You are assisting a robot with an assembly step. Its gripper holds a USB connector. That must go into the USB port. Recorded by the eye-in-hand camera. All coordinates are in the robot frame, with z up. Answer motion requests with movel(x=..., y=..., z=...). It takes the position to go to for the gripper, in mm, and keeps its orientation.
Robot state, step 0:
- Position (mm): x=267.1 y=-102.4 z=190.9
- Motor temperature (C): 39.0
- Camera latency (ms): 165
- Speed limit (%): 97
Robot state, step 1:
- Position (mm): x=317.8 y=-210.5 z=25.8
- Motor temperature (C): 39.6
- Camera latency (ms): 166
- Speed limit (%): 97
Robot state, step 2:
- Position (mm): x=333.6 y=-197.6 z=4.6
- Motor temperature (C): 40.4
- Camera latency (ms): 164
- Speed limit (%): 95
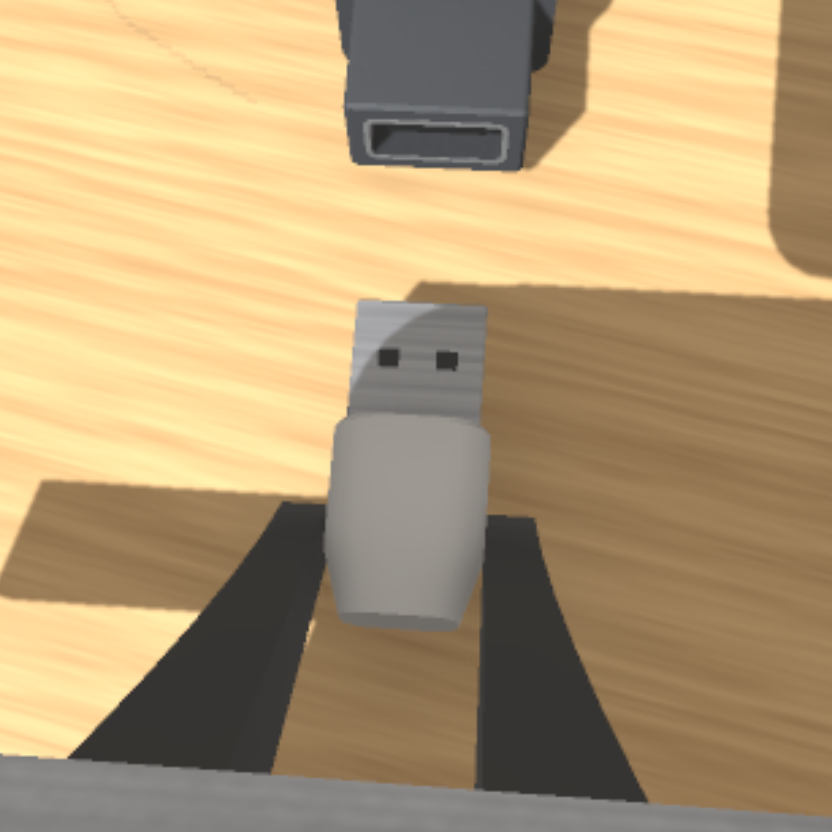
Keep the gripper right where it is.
movel(x=333.6, y=-197.6, z=4.6)

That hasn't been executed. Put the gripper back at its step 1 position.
movel(x=317.8, y=-210.5, z=25.8)
